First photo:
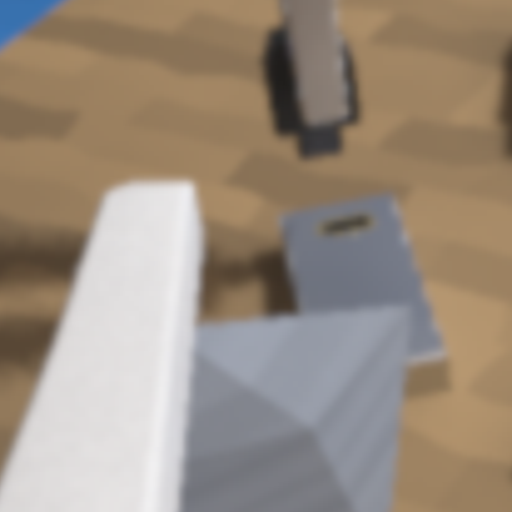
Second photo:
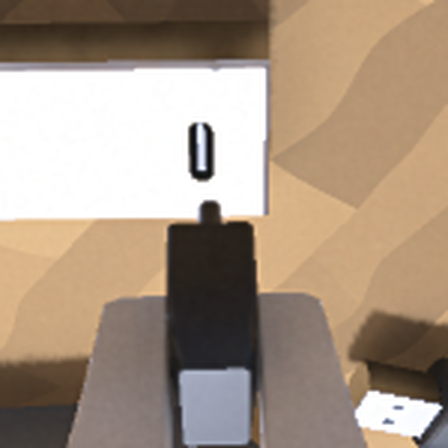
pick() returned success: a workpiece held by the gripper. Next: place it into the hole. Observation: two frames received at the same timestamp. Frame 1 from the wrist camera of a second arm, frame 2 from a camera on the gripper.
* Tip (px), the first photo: (321, 154)
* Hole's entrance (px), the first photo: (345, 225)
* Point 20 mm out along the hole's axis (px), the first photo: (331, 132)
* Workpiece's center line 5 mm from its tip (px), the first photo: (317, 130)
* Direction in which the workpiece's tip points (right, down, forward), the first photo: [0.08, 0.78, 0.62]
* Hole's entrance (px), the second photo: (201, 152)
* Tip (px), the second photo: (210, 227)
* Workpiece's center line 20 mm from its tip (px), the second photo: (214, 373)
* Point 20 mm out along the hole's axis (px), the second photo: (199, 274)
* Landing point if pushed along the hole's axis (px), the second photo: (210, 135)
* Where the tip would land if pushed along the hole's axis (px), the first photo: (332, 223)
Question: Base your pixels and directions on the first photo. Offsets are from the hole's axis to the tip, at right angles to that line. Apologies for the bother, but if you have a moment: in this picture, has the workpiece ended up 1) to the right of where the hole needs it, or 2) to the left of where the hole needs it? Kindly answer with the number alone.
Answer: 2
